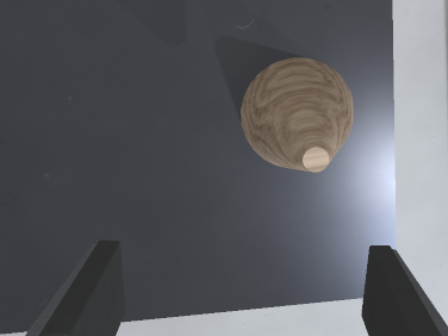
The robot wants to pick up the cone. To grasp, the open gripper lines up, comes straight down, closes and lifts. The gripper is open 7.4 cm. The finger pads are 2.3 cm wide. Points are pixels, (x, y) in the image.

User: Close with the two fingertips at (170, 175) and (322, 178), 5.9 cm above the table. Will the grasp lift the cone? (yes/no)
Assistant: no
